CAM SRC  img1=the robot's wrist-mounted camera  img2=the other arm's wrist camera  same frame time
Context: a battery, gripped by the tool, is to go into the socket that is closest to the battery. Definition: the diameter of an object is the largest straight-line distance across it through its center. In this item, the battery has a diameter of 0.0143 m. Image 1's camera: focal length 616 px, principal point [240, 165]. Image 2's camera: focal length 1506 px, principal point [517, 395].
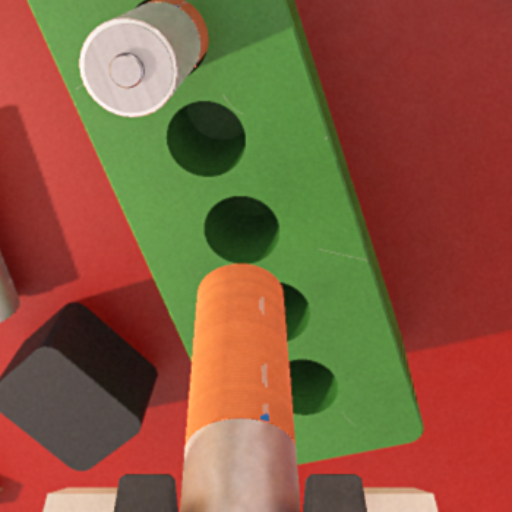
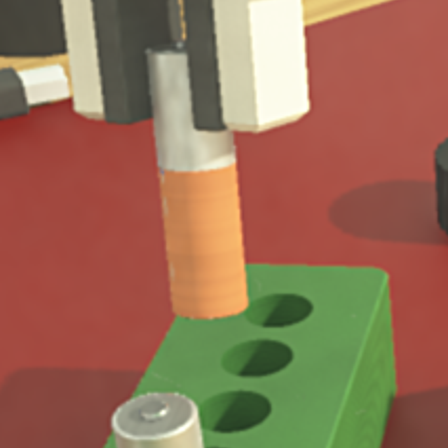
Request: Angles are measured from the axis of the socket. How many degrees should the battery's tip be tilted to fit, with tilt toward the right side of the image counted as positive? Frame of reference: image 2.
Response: 3°

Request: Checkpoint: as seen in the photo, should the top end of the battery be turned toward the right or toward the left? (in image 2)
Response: left

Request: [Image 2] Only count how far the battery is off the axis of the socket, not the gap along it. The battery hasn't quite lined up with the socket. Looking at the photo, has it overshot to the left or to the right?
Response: It has overshot to the left.

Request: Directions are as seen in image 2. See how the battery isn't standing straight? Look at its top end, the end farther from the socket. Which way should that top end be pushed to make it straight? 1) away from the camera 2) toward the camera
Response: 2

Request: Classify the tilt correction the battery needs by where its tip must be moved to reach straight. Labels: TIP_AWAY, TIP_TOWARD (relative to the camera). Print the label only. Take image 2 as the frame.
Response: TIP_AWAY

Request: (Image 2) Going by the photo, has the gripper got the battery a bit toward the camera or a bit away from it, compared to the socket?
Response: A bit away from the camera, 1.2 mm.

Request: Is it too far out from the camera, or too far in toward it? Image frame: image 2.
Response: Too far out from the camera, 1.2 mm.
